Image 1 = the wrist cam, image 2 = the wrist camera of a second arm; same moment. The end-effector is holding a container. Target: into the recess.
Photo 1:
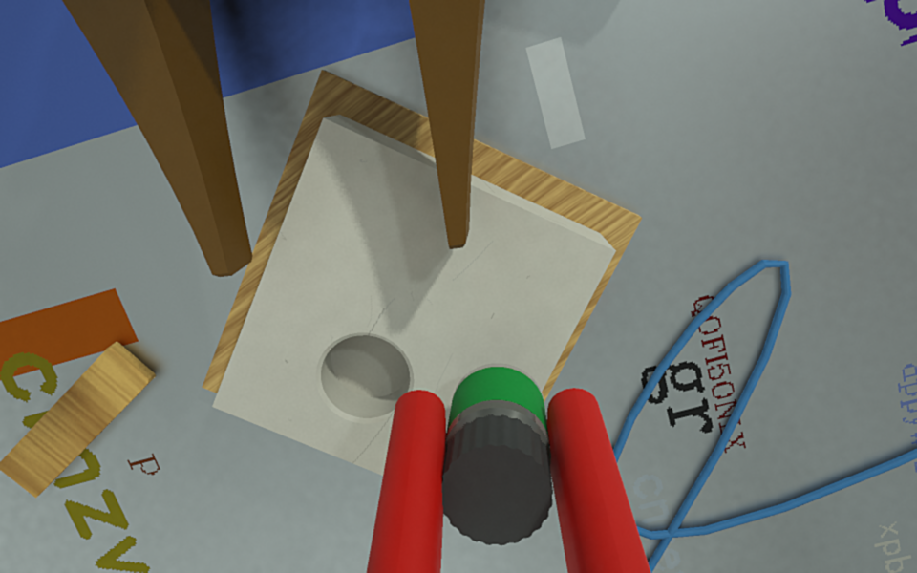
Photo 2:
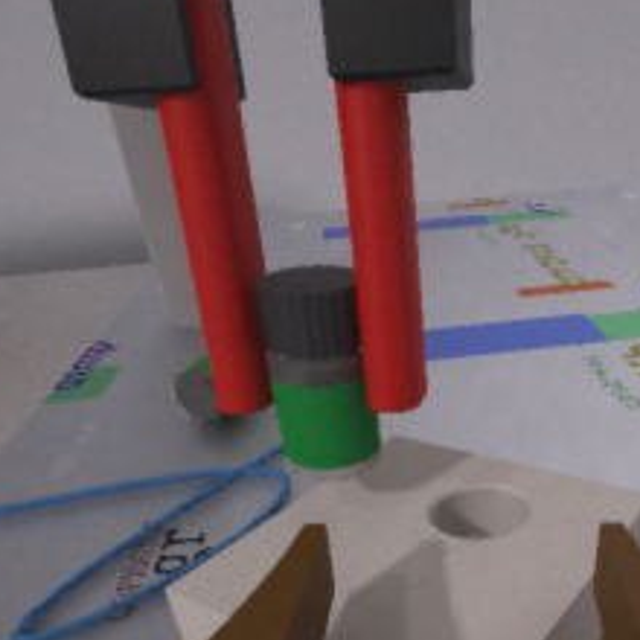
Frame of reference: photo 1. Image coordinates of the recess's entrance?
[364, 379]
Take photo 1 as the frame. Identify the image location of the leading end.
[498, 402]
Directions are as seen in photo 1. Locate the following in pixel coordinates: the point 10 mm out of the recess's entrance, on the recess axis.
[358, 396]
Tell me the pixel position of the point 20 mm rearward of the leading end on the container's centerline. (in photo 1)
[497, 443]
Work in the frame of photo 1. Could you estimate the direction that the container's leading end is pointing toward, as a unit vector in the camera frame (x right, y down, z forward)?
[0.06, -0.26, 0.96]
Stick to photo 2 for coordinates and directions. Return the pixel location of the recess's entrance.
[480, 509]
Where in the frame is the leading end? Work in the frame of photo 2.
[334, 462]
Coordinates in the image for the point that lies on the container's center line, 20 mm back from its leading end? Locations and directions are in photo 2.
[323, 377]
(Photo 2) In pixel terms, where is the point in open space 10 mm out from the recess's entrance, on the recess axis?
[478, 469]
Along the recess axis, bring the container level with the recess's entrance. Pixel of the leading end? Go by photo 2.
[342, 504]
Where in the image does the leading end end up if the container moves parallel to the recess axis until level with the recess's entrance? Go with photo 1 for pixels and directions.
[496, 383]
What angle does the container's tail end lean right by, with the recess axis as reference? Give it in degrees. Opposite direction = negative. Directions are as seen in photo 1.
-3
